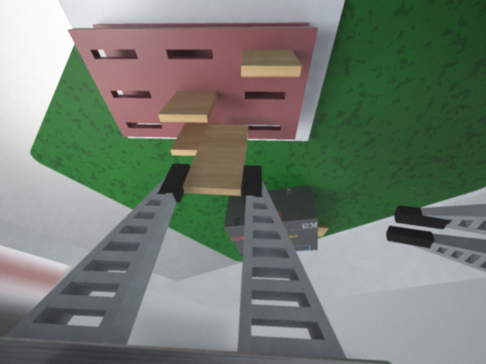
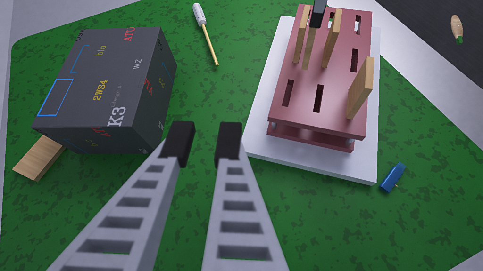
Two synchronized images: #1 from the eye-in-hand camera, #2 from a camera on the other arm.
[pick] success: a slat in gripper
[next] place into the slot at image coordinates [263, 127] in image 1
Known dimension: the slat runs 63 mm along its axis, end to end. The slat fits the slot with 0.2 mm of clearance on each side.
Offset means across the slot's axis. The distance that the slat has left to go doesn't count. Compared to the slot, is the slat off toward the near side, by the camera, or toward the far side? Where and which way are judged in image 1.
Toward the near side, 7 mm.

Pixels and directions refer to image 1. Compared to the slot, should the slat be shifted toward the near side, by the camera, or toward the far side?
Toward the far side, 7 mm.

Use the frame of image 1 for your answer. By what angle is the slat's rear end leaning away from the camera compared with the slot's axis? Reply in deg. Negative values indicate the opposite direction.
+1

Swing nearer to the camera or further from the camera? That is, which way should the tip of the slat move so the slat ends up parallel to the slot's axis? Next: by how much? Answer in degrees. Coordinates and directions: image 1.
further, 1°
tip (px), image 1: (228, 127)
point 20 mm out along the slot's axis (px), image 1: (263, 140)
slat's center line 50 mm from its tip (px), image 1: (216, 173)
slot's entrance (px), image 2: (288, 92)
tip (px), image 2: (306, 57)
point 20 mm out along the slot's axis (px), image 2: (291, 77)
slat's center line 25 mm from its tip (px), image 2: (312, 31)
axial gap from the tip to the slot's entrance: 17 mm
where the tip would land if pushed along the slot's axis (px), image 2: (303, 71)
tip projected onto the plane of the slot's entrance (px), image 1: (230, 116)
